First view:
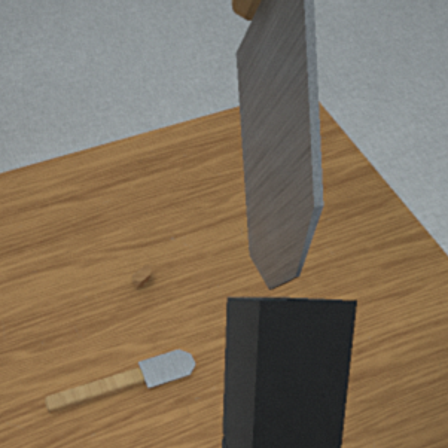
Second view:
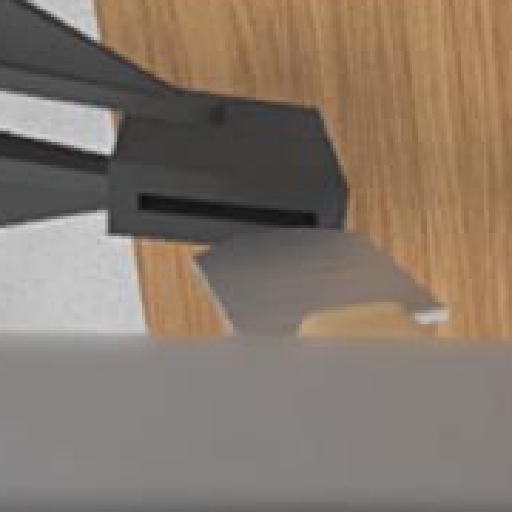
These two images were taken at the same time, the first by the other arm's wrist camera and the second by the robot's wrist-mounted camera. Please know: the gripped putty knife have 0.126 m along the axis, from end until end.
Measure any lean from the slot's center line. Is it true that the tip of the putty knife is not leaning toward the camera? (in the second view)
Yes
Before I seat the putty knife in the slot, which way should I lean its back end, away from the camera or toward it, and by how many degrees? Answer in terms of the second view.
Away from the camera, by 3 degrees.
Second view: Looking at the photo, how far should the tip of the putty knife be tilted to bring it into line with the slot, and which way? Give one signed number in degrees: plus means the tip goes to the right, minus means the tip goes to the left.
10°
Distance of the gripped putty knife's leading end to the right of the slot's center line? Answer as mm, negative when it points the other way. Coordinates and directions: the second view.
5.7
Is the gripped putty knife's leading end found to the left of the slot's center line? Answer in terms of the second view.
no
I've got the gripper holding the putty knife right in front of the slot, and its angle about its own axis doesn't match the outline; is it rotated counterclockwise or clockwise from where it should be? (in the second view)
It's rotated 11° counterclockwise from where it should be.
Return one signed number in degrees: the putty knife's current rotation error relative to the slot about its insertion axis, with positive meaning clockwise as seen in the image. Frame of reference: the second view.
-11
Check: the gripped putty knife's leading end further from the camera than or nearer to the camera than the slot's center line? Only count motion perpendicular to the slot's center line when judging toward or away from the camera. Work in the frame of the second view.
further
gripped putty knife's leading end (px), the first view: (283, 283)
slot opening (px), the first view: (277, 298)
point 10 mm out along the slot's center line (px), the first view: (281, 230)
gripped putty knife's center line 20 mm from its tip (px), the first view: (276, 158)
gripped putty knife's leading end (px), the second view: (269, 234)
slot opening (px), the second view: (230, 212)
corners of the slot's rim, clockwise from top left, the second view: (138, 193), (319, 213), (317, 230), (137, 211)
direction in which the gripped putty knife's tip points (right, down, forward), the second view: [-0.41, -0.39, 0.82]
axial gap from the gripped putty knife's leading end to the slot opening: 2.3 mm
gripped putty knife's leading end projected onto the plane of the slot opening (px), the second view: (268, 229)
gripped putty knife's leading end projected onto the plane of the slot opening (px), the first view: (282, 297)
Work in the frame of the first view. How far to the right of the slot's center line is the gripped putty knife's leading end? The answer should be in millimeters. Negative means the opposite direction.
0.8
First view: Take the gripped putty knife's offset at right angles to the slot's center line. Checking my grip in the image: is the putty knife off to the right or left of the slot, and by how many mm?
Right, 0.8 mm
